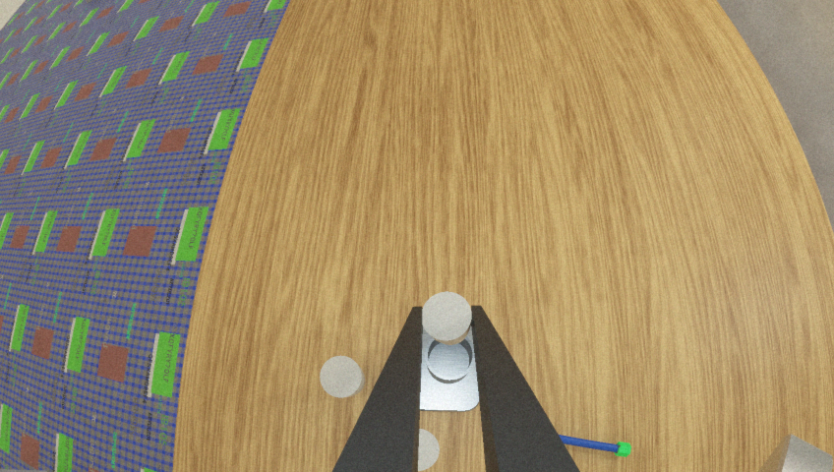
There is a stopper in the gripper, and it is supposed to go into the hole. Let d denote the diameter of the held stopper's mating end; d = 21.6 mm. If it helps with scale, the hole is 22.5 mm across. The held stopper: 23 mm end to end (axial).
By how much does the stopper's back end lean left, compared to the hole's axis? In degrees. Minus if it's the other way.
6.4
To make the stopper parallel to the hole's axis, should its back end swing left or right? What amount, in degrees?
Right, 6.4°
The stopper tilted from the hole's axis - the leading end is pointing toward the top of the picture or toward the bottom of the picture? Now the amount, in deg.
Down, 0.6°
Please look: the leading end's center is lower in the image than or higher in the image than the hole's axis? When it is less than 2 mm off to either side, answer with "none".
Higher
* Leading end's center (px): (450, 326)
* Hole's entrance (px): (450, 354)
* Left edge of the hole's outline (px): (427, 355)
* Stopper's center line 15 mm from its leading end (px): (447, 320)
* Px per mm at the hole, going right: 2.0
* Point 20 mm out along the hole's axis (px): (451, 348)
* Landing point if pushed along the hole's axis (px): (450, 327)
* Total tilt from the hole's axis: 6.4°
